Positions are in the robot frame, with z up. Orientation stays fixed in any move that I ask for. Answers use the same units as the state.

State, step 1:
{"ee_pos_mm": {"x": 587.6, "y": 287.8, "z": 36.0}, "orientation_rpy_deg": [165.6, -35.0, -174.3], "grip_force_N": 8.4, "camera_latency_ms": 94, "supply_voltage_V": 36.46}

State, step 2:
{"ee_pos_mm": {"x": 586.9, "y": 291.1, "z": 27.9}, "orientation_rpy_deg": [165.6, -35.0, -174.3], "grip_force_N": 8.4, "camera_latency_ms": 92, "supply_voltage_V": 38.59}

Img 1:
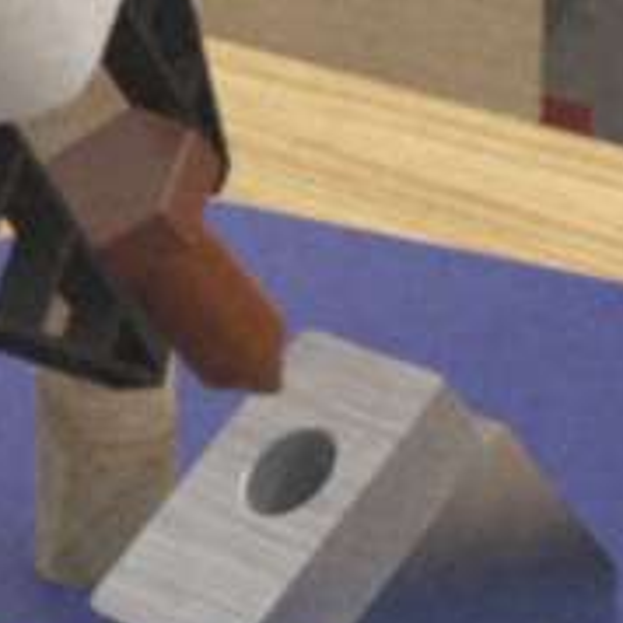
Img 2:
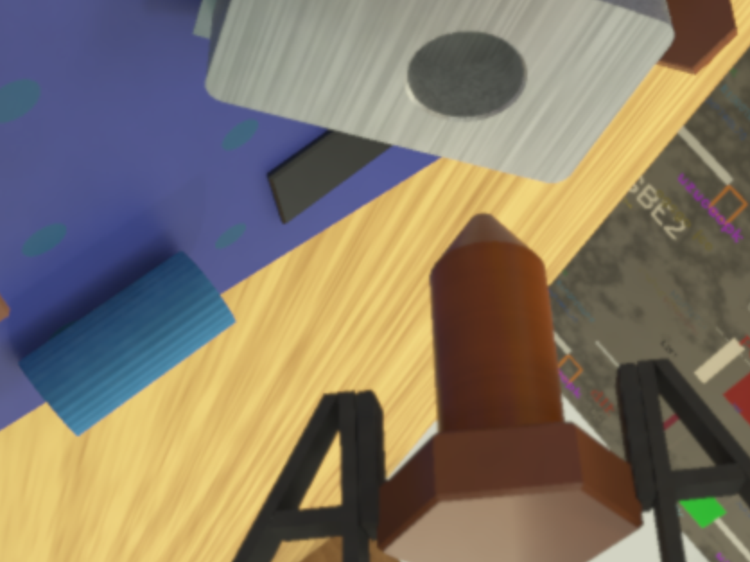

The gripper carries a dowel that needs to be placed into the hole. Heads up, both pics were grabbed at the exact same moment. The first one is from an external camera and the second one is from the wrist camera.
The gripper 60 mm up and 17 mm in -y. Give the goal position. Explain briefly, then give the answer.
Now at {"x": 586.9, "y": 291.1, "z": 27.9}
Move by {"x": 0.0, "y": -17.0, "z": 60.0}
x: 586.9 + 0.0 = 586.9
y: 291.1 - 17.0 = 274.1
z: 27.9 + 60.0 = 87.9
Final answer: {"x": 586.9, "y": 274.1, "z": 87.9}

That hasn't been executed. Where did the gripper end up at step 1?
{"x": 587.6, "y": 287.8, "z": 36.0}
